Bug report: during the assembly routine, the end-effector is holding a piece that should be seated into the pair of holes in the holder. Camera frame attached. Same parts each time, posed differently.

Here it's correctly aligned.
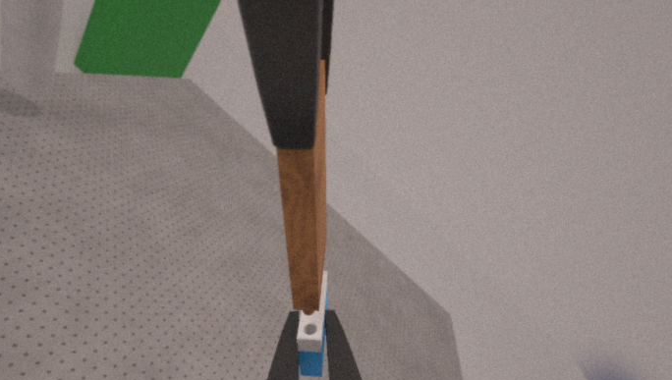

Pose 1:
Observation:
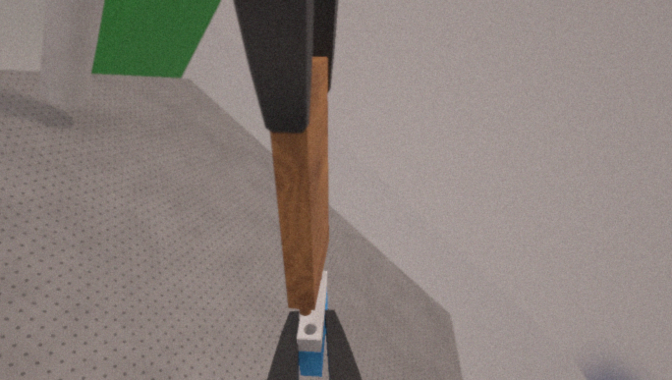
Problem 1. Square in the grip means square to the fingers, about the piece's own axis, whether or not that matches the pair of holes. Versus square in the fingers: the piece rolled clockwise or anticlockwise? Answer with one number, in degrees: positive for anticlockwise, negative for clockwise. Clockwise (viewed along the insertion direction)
0.0
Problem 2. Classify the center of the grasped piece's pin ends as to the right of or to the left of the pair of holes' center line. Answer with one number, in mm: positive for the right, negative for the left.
0
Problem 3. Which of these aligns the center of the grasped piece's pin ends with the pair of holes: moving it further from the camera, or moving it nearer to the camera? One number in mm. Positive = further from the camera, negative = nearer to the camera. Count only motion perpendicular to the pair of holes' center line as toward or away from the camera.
3
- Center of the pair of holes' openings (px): (313, 300)
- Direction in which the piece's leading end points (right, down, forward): [0.02, 0.84, 0.54]

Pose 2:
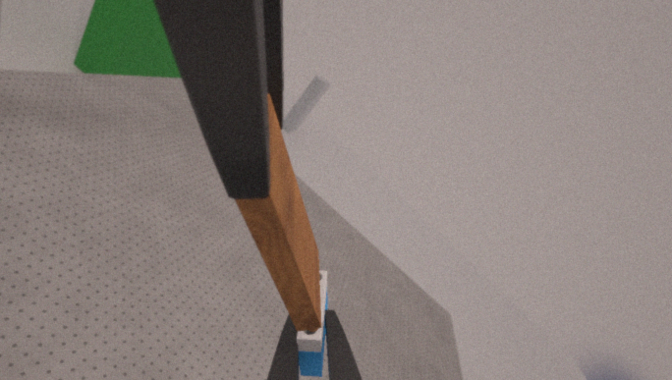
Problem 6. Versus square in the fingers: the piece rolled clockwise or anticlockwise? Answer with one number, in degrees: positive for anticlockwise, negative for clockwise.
-0.3
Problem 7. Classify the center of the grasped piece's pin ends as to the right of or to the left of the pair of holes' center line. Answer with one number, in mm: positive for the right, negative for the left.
0
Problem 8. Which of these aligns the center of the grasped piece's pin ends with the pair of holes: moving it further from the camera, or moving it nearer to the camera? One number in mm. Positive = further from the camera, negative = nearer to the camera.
0
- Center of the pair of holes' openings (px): (313, 300)
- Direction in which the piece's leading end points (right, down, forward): [0.21, 0.74, 0.63]

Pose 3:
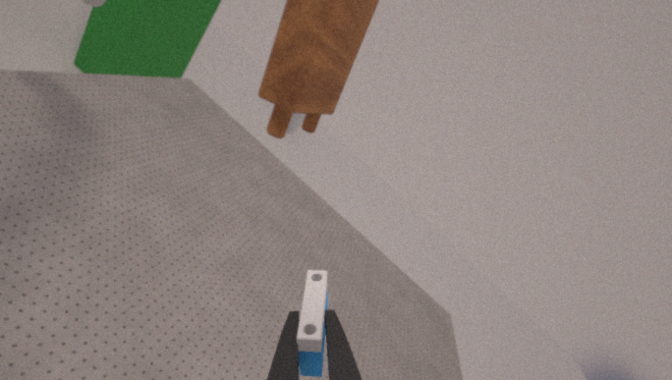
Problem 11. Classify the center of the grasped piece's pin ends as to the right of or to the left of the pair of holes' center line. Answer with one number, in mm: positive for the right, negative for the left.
-3
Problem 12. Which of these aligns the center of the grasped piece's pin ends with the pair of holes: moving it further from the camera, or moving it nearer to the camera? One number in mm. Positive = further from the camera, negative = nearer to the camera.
5
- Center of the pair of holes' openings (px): (313, 300)
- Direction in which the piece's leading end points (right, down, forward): [-0.38, 0.84, 0.38]

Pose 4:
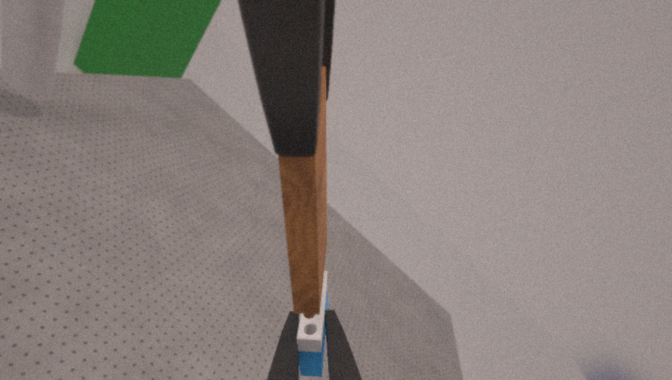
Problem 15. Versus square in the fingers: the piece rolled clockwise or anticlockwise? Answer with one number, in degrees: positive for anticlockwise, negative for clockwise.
0.0
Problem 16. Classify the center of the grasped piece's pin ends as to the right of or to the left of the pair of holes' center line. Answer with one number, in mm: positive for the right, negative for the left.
0
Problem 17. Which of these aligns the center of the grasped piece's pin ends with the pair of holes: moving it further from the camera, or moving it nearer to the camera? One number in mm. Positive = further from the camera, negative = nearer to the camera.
0
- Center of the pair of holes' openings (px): (313, 300)
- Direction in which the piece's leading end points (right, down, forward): [0.01, 0.80, 0.60]

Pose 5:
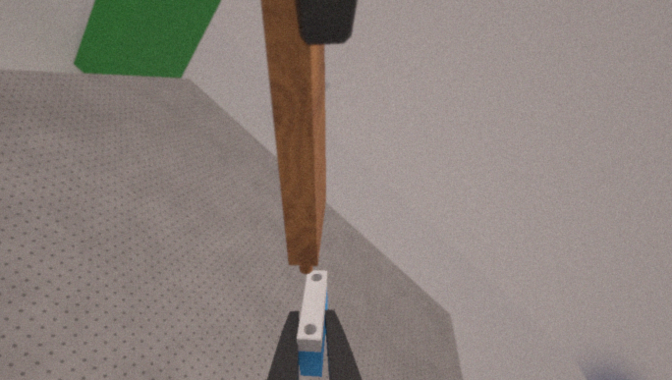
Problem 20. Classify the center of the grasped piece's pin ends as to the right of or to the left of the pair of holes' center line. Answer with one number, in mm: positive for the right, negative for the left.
0
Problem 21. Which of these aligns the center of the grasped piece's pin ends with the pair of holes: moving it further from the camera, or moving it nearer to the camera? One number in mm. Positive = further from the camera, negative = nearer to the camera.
0
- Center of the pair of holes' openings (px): (313, 300)
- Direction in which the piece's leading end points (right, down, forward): [0.01, 0.80, 0.60]

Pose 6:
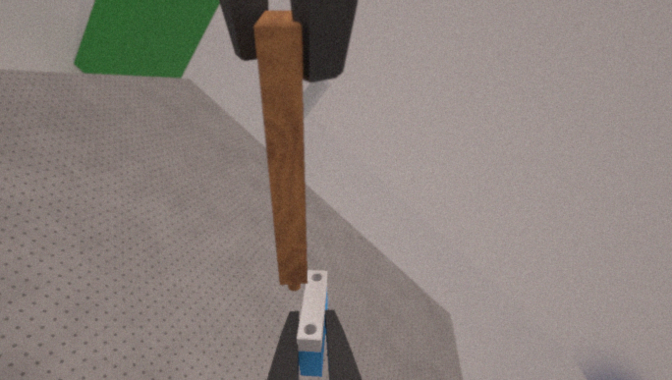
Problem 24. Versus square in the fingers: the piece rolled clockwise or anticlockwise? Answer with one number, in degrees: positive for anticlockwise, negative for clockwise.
-30.2
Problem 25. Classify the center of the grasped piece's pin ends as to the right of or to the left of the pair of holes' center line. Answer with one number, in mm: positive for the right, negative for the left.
-6
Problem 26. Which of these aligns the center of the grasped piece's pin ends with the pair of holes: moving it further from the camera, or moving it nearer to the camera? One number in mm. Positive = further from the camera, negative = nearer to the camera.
-1
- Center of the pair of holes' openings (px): (313, 300)
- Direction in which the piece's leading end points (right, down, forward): [-0.01, 0.80, 0.60]

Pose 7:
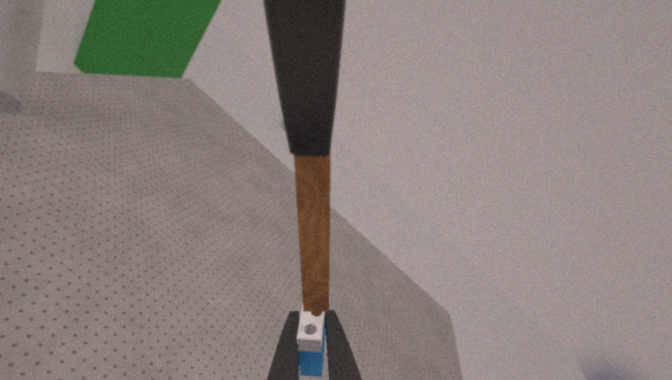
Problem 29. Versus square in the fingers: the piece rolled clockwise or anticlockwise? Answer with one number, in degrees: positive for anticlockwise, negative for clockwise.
2.0
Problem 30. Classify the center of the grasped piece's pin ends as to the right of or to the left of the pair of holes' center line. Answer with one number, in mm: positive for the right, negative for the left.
2
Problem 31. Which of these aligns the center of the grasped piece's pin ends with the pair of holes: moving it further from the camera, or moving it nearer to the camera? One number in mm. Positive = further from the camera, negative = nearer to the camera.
-1
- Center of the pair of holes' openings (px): (313, 300)
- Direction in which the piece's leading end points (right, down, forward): [0.00, 0.80, 0.60]
